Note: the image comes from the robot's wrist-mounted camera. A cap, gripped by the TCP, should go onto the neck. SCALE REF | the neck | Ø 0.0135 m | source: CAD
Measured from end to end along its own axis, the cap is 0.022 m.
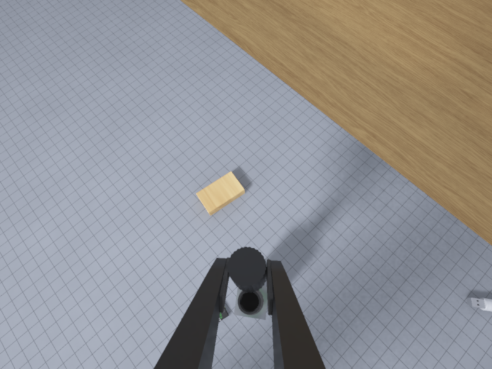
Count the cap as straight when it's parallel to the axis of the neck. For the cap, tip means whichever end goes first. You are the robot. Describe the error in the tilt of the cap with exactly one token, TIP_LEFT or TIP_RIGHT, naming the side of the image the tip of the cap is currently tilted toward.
TIP_RIGHT

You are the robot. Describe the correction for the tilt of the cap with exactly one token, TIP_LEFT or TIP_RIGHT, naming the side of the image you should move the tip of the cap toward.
TIP_LEFT

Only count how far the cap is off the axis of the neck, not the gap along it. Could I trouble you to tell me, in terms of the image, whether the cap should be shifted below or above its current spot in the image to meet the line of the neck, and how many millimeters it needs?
Below, 14.2 mm

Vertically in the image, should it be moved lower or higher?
Lower

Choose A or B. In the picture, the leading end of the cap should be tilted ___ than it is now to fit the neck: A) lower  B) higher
B

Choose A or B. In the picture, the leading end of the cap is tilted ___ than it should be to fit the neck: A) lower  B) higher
A

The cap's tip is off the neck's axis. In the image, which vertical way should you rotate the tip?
Up
